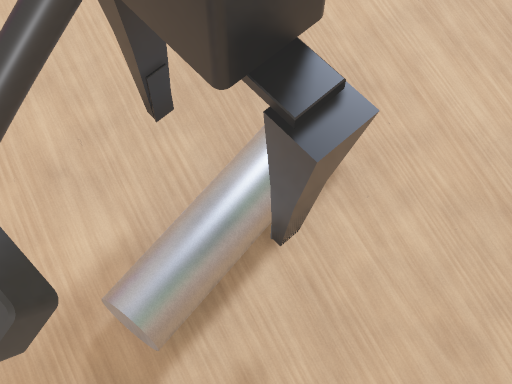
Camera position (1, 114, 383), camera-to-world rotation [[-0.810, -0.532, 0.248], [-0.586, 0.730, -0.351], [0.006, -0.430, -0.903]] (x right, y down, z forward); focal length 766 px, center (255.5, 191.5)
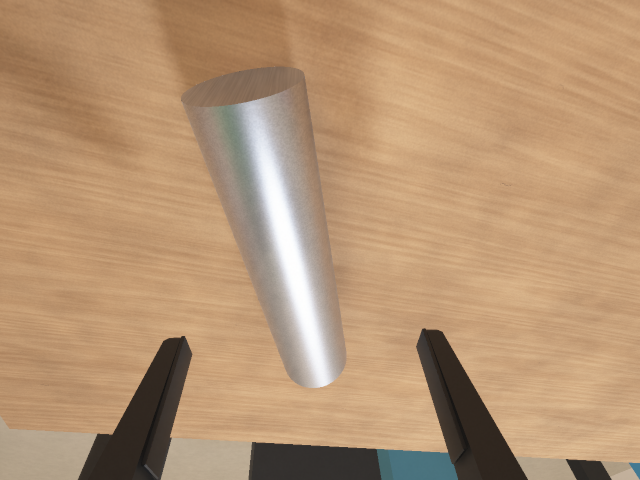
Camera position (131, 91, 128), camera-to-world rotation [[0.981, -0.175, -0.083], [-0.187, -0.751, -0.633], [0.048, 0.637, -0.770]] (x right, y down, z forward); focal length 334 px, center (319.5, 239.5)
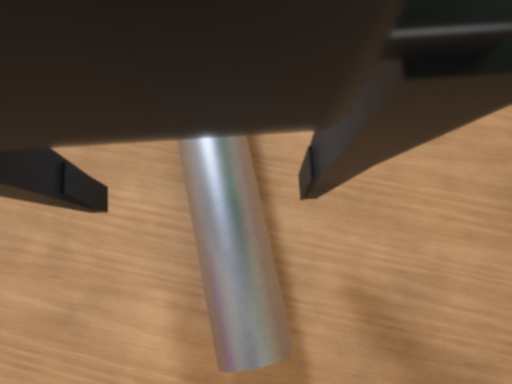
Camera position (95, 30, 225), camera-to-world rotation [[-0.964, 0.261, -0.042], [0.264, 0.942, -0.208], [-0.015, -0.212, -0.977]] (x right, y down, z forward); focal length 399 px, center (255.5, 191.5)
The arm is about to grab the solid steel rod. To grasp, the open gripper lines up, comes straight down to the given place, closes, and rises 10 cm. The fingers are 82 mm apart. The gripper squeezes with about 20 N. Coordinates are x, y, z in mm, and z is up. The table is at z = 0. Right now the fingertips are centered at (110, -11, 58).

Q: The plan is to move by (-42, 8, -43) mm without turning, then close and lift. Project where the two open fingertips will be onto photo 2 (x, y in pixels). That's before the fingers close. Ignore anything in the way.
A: (116, 263) and (301, 259)

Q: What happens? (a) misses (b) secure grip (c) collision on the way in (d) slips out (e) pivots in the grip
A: c

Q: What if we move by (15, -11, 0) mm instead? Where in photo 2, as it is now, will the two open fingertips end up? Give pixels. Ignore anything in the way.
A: (239, 355) and (457, 347)

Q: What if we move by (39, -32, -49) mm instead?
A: (312, 283) and (468, 279)

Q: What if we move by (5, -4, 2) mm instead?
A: (207, 355) and (435, 347)

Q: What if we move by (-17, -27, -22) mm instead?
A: (192, 340) and (369, 335)

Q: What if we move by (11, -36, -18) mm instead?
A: (255, 350) and (431, 344)

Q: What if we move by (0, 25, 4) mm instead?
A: (149, 309) and (422, 302)

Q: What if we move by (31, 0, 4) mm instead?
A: (274, 340) and (511, 333)

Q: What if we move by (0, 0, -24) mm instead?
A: (203, 293) and (403, 288)
